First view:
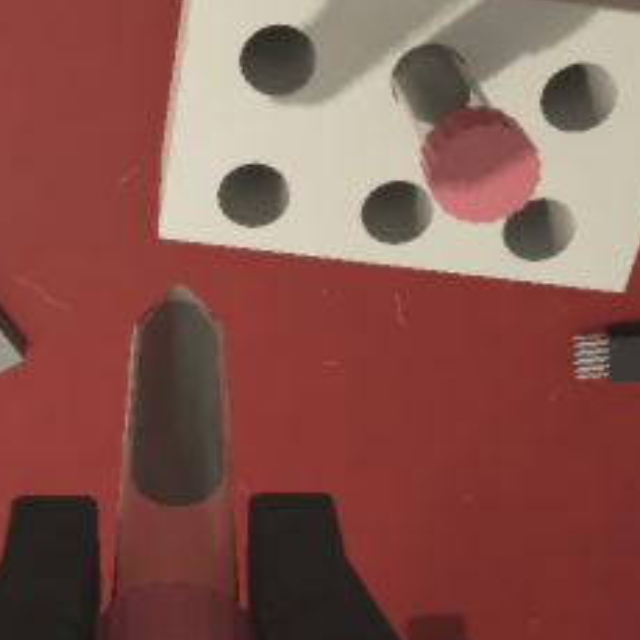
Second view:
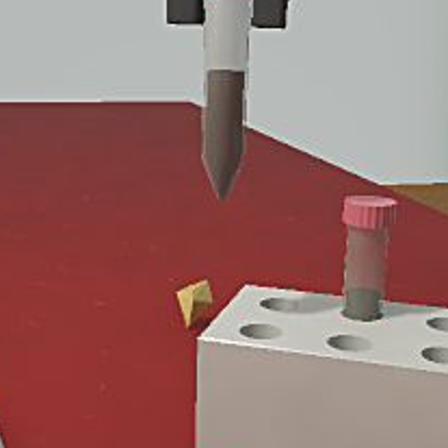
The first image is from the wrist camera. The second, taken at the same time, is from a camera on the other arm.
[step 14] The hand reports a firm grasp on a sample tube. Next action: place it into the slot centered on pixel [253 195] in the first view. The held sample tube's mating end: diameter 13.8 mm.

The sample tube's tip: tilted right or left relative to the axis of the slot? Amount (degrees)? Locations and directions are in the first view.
0°

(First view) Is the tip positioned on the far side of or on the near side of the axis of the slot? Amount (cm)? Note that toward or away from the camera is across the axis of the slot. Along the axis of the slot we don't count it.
near side, 0.59 cm
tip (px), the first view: [178, 293]
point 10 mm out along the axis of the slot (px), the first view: [257, 220]
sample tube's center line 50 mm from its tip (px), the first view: [176, 532]
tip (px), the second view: [222, 197]
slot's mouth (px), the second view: [260, 331]
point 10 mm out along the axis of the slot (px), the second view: [262, 302]
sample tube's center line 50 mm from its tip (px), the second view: [226, 37]
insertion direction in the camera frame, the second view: [-0.02, 0.96, 0.26]
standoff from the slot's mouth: 4.26 cm
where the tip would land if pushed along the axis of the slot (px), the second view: [218, 322]
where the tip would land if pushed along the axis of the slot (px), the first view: [179, 173]

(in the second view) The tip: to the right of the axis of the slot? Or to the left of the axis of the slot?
left

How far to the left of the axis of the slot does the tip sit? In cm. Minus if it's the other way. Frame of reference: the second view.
1.41
